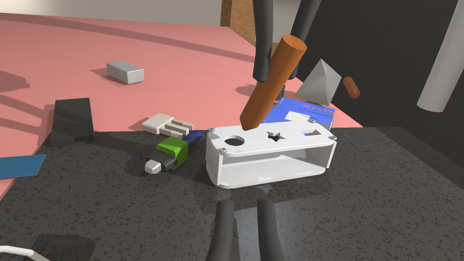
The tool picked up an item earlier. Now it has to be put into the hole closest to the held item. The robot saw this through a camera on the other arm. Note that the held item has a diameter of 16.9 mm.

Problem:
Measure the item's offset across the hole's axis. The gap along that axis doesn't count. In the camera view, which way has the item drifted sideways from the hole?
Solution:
To the right

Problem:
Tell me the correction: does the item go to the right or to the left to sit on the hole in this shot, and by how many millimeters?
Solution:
To the left, 7.4 millimeters

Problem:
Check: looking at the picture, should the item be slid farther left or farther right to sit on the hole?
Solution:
Farther left

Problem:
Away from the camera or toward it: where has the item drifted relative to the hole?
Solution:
Toward it

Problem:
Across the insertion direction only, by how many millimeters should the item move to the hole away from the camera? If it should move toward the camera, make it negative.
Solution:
+4.2 mm

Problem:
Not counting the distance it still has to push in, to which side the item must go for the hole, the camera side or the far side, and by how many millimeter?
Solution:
To the far side, 4.2 mm.

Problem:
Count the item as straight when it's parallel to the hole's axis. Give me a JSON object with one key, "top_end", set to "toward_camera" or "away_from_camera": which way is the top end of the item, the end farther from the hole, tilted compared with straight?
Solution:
{"top_end": "toward_camera"}

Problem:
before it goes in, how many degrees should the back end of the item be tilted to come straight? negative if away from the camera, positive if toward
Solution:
-15°

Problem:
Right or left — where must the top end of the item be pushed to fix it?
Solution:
It must be pushed to the left.
